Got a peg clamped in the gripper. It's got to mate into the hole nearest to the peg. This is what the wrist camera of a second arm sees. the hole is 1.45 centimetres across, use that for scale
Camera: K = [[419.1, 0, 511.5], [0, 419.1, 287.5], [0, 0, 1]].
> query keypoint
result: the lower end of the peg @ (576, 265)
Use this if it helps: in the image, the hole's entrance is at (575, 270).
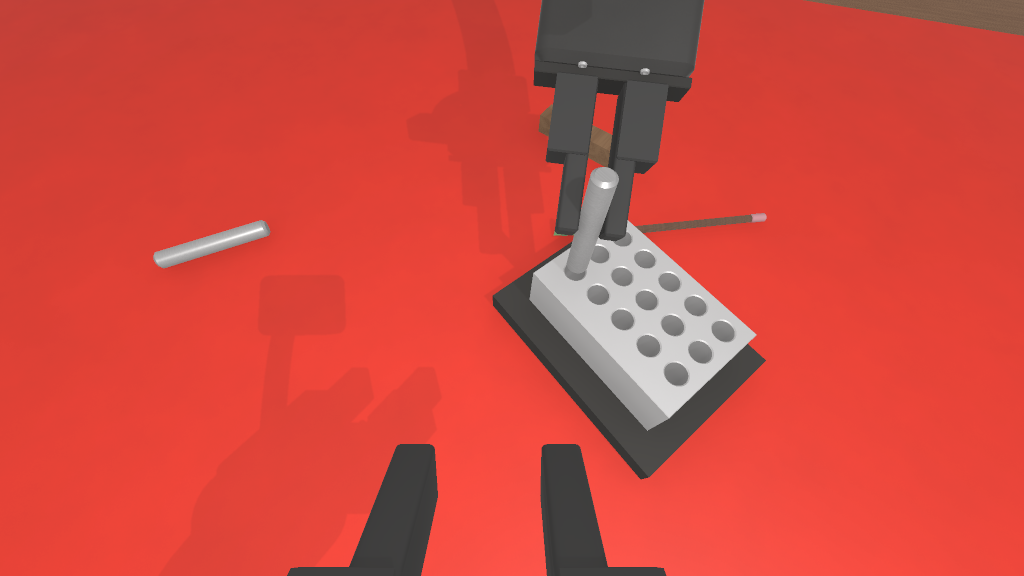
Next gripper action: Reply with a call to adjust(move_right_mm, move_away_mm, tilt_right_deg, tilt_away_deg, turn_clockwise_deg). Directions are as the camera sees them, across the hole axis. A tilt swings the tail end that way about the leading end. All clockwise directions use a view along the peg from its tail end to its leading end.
adjust(0.0, -0.1, 0, 0, 0)
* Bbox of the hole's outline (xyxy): [564, 261, 585, 279]
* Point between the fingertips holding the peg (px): (588, 235)
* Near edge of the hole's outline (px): (572, 279)
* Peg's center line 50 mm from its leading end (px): (591, 219)
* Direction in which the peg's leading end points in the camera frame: [-0.03, 0.47, 0.88]
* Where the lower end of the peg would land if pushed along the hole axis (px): (575, 270)
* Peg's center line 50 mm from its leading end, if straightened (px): (591, 219)
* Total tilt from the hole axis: 0°
